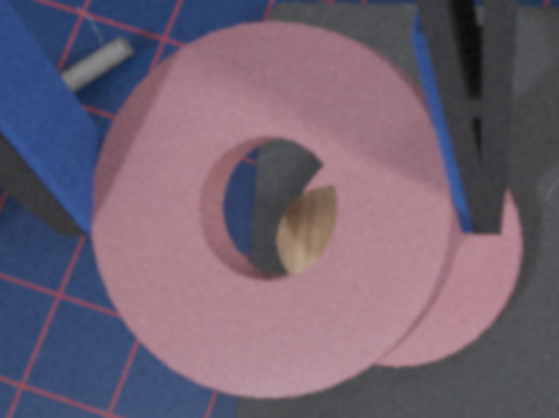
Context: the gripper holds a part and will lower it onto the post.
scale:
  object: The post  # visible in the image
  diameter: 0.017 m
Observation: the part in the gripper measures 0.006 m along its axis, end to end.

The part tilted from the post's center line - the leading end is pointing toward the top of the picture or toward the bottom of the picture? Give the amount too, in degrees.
7° up
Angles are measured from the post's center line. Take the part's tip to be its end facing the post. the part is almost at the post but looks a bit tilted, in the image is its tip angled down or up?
its tip is angled up.
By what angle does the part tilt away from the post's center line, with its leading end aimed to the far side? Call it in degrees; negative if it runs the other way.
-4
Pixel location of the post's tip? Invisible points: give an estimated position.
(329, 236)
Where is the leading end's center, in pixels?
(288, 206)
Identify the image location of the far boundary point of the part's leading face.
(122, 176)
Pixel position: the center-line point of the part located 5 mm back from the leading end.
(271, 207)
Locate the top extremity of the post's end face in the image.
(340, 186)
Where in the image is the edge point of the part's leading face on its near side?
(460, 236)
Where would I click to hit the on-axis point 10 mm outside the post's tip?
(308, 234)
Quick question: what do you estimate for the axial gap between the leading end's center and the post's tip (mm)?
21.2
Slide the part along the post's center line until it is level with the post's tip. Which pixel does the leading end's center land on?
(335, 215)
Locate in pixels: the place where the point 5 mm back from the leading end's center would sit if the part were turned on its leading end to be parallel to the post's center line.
(275, 203)
